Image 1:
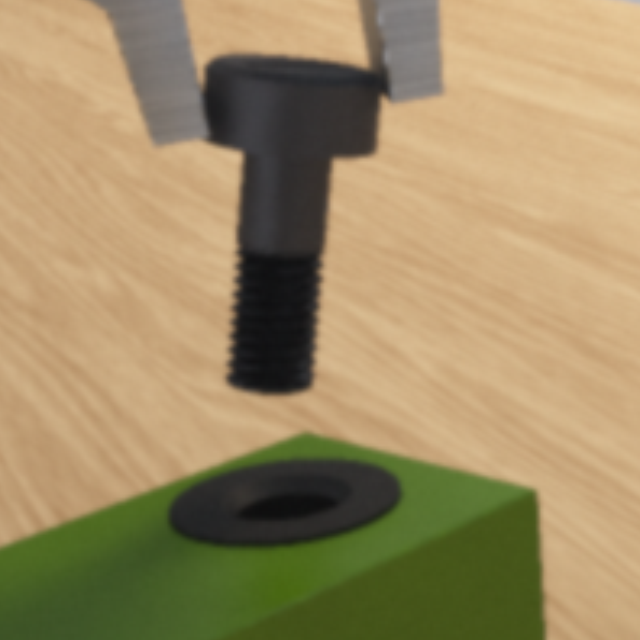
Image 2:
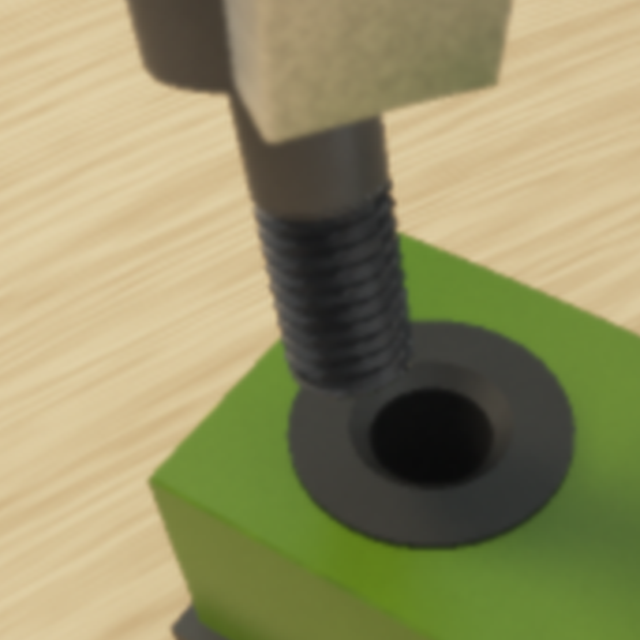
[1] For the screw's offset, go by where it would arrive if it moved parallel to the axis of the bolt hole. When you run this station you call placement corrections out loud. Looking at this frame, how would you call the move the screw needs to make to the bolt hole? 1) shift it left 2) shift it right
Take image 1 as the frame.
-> 2
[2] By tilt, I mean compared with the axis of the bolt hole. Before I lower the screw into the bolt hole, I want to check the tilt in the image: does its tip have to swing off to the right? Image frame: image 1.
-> Yes
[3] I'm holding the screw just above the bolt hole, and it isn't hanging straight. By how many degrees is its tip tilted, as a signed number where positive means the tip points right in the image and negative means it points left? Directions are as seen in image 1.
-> -8.9°
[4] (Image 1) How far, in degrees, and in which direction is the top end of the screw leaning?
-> 8.9° to the right
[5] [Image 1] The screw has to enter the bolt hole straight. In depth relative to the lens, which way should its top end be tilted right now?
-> Toward the lens
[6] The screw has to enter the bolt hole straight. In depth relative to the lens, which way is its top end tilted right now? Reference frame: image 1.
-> Away from the lens
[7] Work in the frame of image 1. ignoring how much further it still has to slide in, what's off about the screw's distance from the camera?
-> it's too far
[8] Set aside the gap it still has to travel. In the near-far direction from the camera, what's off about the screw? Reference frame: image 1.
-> It's too far from the camera.
